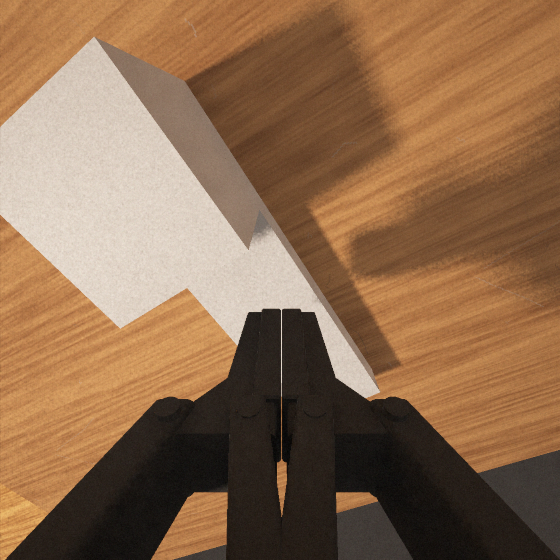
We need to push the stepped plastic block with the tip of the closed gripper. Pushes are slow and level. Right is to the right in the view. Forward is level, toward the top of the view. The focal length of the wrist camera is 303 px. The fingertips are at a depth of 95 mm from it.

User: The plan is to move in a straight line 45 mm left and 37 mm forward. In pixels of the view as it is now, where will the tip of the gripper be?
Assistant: (109, 222)

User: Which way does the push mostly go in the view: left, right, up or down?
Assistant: left

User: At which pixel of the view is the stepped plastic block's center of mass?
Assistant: (219, 255)

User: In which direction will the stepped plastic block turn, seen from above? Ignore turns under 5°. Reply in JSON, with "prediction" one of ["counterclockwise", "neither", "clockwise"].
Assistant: {"prediction": "neither"}

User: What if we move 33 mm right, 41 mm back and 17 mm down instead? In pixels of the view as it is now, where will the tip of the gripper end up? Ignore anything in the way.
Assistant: (359, 390)

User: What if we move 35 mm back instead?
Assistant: (281, 414)

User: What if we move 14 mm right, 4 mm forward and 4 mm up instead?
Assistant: (328, 332)

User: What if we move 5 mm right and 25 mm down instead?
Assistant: (294, 296)
